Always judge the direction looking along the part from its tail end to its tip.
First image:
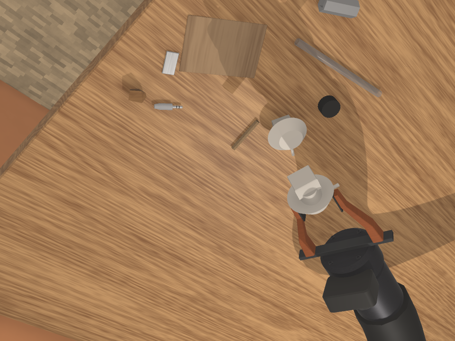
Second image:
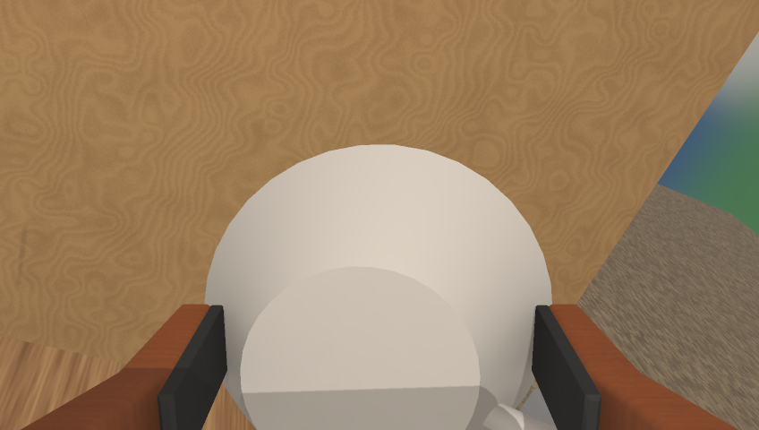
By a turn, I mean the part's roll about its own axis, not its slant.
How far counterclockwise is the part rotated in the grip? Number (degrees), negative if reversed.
-24.8
